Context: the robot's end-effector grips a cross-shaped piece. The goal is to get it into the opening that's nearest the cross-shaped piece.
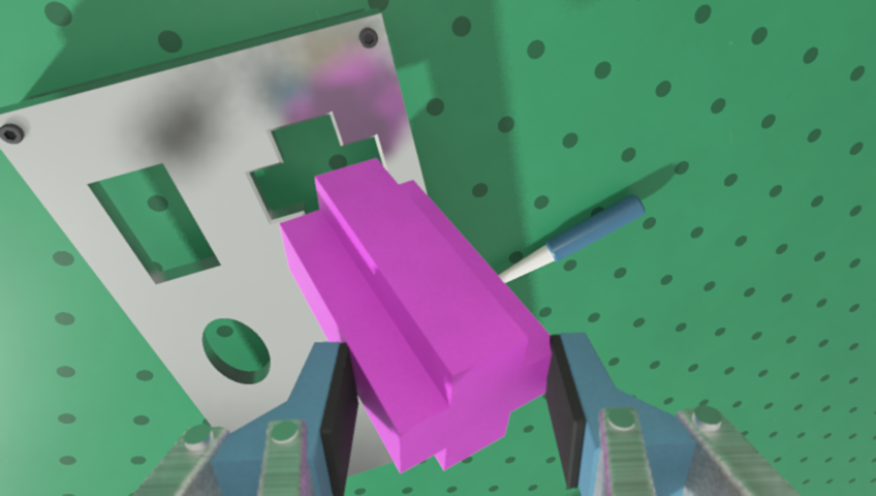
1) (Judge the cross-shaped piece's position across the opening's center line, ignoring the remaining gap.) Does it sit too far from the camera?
No.
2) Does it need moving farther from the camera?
Yes.
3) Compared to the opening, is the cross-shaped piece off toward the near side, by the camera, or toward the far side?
Toward the near side, 1.7 mm.
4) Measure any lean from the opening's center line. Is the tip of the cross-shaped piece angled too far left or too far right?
Too far left
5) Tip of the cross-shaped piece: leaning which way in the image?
Left
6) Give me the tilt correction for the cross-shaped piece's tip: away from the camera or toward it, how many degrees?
Away from the camera, 10°
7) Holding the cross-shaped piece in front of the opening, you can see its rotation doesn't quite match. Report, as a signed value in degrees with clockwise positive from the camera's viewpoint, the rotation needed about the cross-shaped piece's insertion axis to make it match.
-10 degrees
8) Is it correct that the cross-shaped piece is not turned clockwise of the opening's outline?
No
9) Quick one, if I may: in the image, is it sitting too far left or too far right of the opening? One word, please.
right
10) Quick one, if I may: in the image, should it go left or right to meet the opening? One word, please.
left
